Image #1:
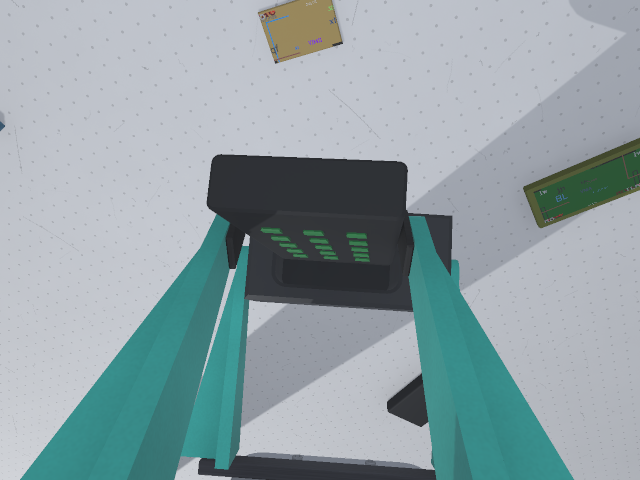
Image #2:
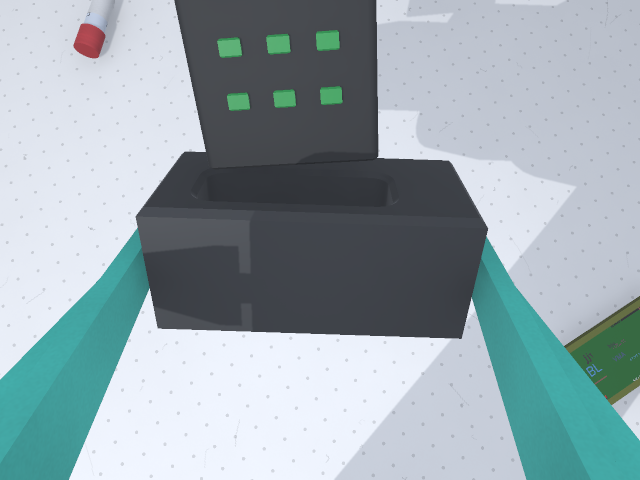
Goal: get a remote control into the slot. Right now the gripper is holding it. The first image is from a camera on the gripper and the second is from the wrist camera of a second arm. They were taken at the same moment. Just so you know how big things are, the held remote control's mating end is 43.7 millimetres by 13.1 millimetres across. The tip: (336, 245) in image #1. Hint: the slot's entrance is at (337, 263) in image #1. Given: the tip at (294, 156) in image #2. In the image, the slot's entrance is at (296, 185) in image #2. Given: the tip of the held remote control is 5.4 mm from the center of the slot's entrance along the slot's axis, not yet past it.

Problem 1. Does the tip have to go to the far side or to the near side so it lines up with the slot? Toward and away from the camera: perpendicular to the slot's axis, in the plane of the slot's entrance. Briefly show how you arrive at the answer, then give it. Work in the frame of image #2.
Tip at (294, 156), slot at (296, 185)
Gap along the axis ≈ 5.4 mm
Pushed straight in, it lands at (294, 175)
Its miss has a component of 9.7 px to the far side
Scale that way ≈ 1.56 px/mm
Offset = 9.7 / 1.56 = 6.2 mm
Answer: Near side
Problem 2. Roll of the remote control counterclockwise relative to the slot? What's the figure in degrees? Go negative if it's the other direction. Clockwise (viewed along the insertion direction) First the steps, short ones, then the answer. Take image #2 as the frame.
Across its tip, its midline runs from (216, 161) to (374, 151)
Matched to the slot, that would run from (215, 161) to (374, 151)
So it's rolled about 1° clockwise
Answer: -1
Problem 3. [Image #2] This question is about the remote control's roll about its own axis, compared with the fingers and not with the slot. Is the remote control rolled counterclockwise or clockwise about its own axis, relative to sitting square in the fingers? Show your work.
Across its tip, its midline runs from (216, 161) to (374, 151)
Square in the fingers, that would run from (215, 162) to (374, 150)
So it's rolled about 2° clockwise
Answer: Clockwise
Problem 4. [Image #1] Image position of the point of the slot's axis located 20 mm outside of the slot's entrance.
(338, 256)
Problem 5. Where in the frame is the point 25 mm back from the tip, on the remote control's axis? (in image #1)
(330, 234)
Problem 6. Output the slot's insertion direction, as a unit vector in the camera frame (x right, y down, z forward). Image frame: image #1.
[0.01, 0.16, 0.99]
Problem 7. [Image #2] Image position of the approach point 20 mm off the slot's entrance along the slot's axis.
(296, 108)
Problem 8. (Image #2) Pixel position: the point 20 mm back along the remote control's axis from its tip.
(286, 78)
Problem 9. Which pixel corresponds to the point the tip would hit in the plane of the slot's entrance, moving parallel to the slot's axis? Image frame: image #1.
(336, 247)
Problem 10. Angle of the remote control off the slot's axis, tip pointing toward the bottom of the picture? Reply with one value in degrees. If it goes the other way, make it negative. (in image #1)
1
